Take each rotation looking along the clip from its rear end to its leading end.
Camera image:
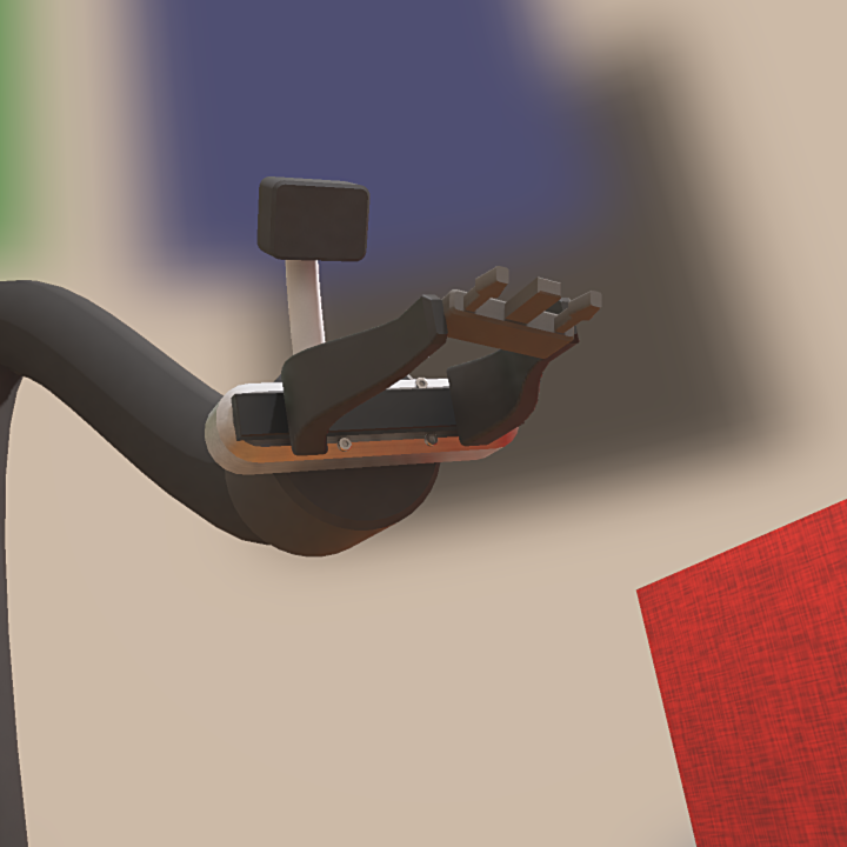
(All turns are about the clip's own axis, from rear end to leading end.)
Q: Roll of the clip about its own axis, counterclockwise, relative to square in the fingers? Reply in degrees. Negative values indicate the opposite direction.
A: +13
